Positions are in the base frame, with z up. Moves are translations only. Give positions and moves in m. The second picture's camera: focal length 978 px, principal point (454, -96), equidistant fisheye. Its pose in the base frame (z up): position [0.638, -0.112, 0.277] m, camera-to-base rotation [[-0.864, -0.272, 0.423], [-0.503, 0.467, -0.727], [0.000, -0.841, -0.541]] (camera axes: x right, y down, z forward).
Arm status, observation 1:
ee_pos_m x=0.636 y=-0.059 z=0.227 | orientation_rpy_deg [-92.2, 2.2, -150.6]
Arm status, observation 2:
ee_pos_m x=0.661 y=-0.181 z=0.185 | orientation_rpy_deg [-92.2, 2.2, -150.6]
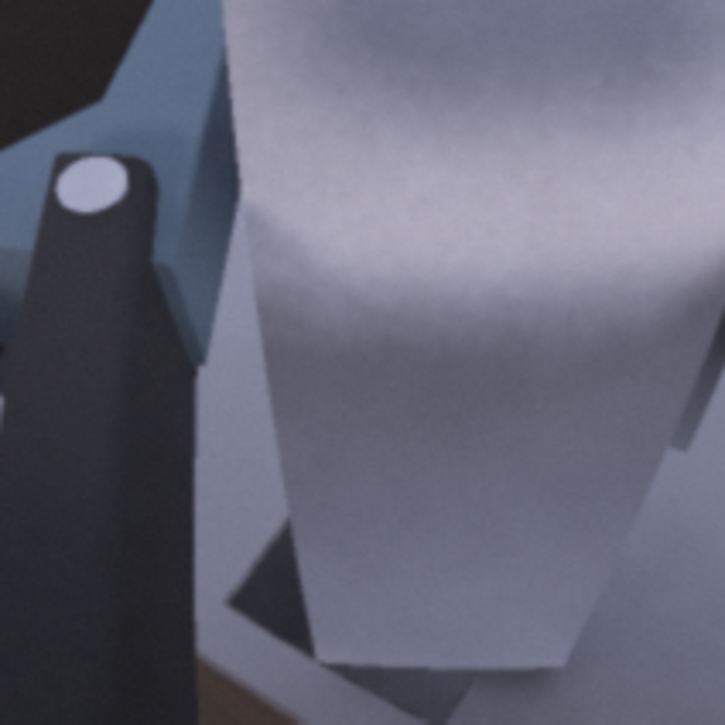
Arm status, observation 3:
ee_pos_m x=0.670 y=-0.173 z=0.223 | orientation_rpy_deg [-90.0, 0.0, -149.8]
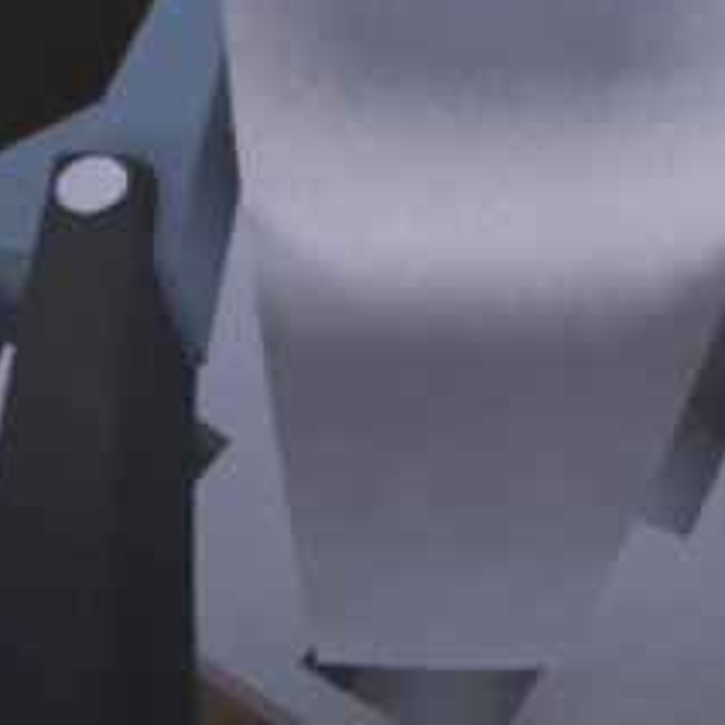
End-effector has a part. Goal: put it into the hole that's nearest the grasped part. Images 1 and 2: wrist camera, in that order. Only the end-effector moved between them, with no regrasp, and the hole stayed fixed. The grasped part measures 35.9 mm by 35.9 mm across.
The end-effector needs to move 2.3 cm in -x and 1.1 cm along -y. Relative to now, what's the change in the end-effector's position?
x=-0.023 y=-0.011 z=0.000
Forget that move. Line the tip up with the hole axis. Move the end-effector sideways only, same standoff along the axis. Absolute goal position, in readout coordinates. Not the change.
x=0.670 y=-0.172 z=0.223
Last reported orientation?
[-90.0, 0.0, -149.8]
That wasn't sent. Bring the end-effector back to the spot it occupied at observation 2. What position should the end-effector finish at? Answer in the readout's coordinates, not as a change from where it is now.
x=0.661 y=-0.181 z=0.185
